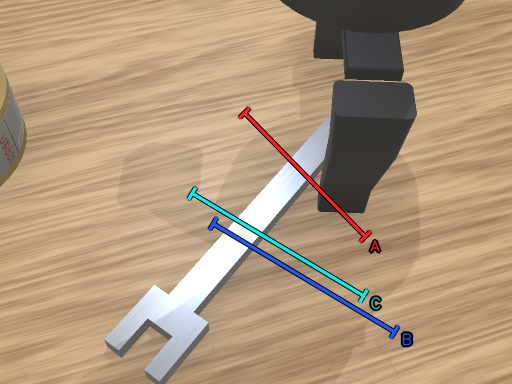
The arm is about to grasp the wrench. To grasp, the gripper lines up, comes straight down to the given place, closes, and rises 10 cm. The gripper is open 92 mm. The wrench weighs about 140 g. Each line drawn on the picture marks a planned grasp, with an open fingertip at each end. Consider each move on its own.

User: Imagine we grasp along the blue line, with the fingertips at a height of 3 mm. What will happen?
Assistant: It's held firmly, and lifts cleanly.

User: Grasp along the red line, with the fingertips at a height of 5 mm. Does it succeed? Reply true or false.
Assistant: true

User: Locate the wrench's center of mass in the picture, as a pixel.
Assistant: [240, 239]
